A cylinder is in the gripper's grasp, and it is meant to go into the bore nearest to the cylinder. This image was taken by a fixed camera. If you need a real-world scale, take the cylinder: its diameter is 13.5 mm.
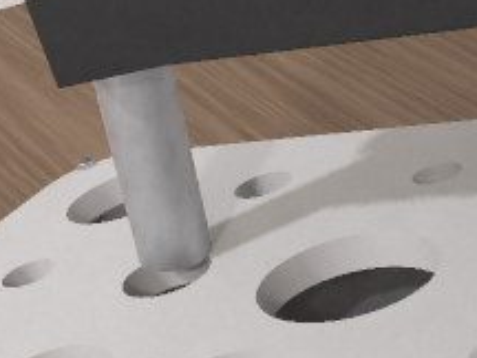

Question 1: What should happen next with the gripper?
Swing the cylinder's rear end 6 degrees to the left and 7 degrees away from the viewer, pivoting on its tip. Move the cylinder 3 mm to the left and 5 mm toward the viewer. Then push it straight in.
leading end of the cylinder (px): [175, 252]
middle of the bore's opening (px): [166, 273]
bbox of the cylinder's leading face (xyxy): [138, 233, 212, 271]
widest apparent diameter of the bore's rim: 94 px
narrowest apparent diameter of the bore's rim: 37 px
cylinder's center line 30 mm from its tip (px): [139, 103]
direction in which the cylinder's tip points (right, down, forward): [0.29, 0.86, 0.41]
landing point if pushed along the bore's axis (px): [177, 257]
